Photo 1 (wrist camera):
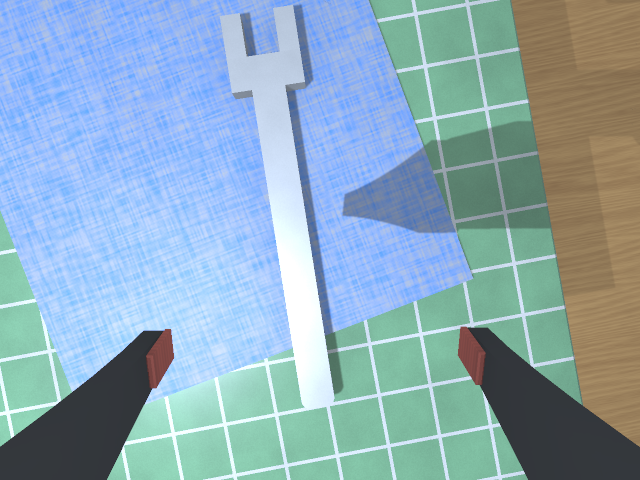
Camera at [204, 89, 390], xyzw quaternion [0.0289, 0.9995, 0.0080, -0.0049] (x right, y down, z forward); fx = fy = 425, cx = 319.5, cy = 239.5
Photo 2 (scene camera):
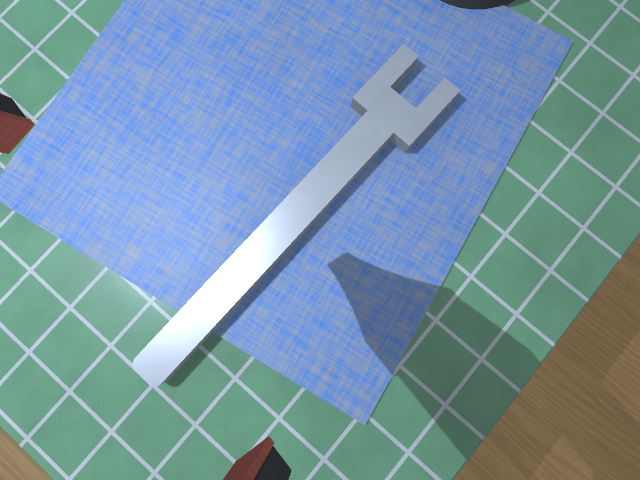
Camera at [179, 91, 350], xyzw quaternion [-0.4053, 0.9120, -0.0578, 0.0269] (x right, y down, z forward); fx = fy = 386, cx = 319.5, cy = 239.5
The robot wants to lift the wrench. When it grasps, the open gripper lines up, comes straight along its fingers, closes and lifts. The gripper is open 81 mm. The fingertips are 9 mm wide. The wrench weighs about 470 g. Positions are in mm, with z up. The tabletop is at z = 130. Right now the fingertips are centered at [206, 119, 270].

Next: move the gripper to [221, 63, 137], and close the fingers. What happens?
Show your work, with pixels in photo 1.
Open fingertips: [216, 191] and [353, 191]
Their height above the table: 7 mm
Way in: clear.
The fingers overlap it by 6 mm from their tips.
Width at the pads: 20 mm
Once gripped, the pads press on it about 10° from head-on.
Weight: about 470 g
Center of mass: [285, 192]
The pads can hold that.
Answer: It's held firmly, and lifts cleanly.
